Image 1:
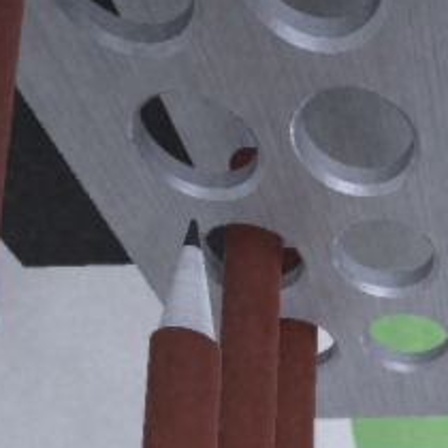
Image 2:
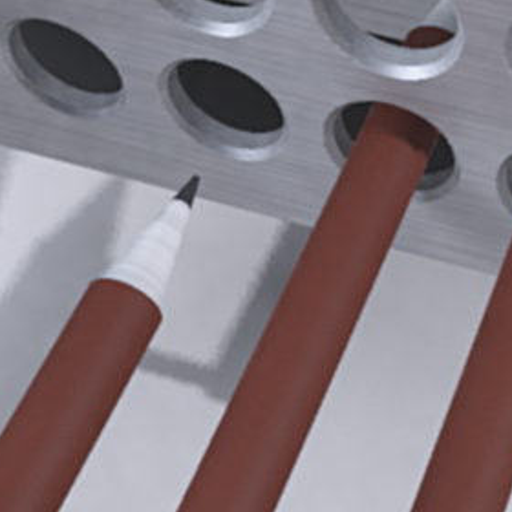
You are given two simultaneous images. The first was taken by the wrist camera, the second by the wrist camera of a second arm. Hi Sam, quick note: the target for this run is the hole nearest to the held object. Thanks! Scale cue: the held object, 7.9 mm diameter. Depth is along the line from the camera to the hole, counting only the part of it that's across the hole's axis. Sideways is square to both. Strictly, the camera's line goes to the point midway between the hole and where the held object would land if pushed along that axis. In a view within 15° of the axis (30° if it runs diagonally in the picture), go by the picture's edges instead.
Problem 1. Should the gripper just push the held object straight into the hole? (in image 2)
Yes. It's lined up and straight, so slide it straight in.
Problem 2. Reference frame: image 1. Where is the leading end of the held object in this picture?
[194, 221]
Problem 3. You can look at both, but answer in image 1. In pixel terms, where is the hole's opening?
[198, 149]
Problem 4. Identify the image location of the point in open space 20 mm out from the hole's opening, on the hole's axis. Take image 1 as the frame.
[189, 296]
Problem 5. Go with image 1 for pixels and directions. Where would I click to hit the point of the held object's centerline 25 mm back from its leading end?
[182, 411]
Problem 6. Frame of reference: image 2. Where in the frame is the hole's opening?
[222, 111]
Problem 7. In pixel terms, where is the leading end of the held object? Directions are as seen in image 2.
[196, 177]
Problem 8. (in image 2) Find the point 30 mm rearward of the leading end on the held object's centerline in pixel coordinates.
[62, 415]
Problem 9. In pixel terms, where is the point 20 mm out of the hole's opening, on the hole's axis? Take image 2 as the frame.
[141, 251]
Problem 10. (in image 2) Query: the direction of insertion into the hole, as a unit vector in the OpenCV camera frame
[0.31, -0.74, 0.59]
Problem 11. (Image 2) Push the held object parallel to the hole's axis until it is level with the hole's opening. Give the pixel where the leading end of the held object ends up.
[231, 116]
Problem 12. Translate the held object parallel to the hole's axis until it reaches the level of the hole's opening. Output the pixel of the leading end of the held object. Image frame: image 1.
[198, 156]
